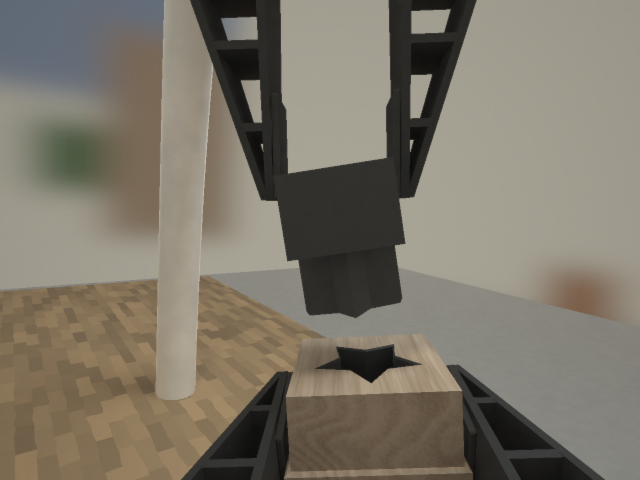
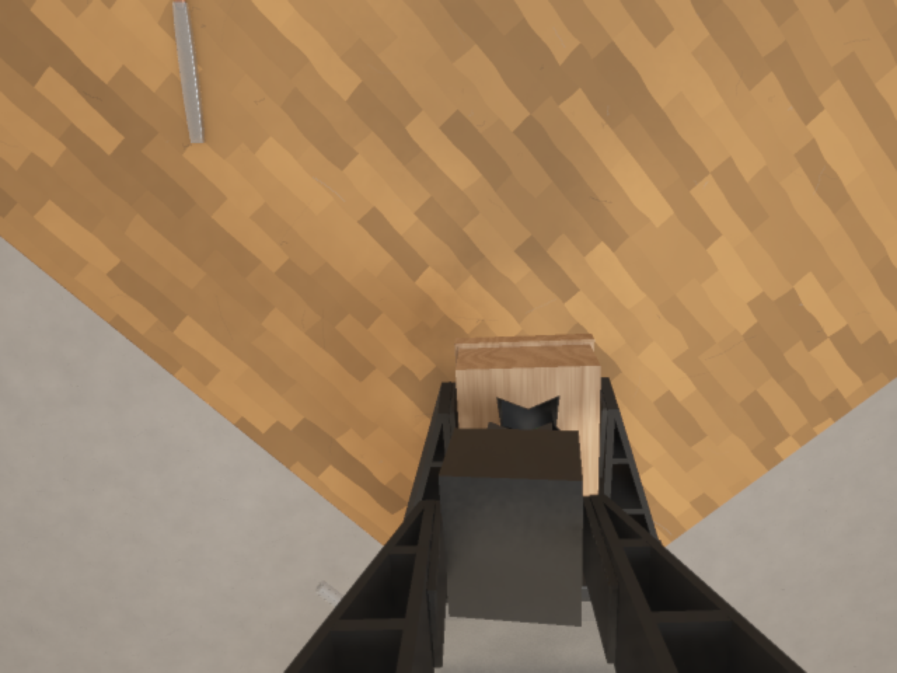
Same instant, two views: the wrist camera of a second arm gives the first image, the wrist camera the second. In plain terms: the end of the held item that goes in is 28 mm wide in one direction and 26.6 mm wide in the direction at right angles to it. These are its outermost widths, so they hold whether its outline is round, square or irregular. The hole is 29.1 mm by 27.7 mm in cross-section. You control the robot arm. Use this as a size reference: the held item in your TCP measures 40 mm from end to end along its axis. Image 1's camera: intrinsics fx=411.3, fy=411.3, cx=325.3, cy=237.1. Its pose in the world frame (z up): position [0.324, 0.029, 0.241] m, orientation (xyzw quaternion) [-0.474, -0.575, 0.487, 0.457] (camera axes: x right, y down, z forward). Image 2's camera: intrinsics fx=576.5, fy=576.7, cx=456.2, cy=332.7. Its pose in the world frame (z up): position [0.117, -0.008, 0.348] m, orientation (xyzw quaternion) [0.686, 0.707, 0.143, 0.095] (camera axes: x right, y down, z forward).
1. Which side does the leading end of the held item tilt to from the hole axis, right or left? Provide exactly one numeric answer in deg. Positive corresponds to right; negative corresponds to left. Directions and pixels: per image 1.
6
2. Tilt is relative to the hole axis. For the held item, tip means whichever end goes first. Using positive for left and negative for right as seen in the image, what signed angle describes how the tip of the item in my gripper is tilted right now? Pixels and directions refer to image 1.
-6°
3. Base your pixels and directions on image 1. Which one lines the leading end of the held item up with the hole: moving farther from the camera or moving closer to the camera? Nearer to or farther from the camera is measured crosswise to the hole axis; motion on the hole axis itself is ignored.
closer
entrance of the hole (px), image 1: [367, 360]
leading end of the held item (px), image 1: [354, 305]
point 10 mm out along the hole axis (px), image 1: [365, 327]
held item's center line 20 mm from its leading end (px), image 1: [344, 240]
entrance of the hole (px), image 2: [528, 435]
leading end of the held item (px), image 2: [521, 458]
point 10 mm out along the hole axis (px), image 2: [530, 451]
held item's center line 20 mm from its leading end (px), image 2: [517, 499]
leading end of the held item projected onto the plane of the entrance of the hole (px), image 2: [518, 431]
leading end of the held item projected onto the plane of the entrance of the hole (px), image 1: [357, 358]
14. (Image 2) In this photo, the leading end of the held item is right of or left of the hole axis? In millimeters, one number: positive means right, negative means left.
-2.9
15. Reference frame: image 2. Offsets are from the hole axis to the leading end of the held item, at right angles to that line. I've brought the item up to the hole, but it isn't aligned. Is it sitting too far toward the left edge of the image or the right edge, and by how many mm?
The left edge, 2.9 mm
